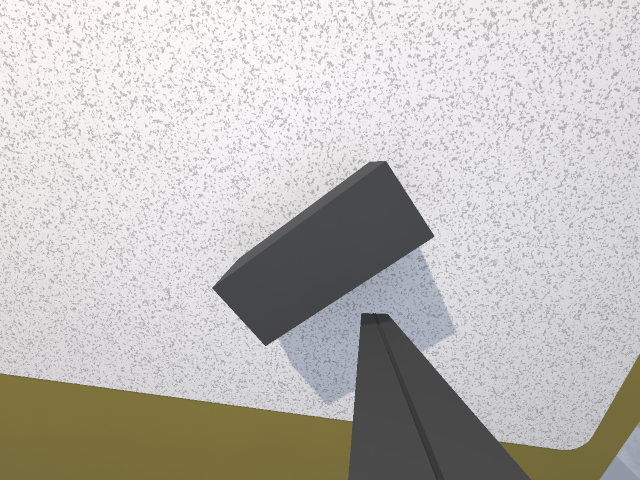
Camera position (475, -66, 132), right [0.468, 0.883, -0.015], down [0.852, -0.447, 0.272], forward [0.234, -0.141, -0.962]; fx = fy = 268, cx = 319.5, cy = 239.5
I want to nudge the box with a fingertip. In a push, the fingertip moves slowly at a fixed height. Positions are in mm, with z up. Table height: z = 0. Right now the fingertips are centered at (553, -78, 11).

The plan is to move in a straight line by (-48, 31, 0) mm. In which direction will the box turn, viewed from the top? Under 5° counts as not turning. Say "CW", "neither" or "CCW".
CCW

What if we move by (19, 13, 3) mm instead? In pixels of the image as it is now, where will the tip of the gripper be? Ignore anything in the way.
(414, 338)

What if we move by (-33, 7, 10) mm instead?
(360, 263)

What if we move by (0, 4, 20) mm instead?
(390, 337)
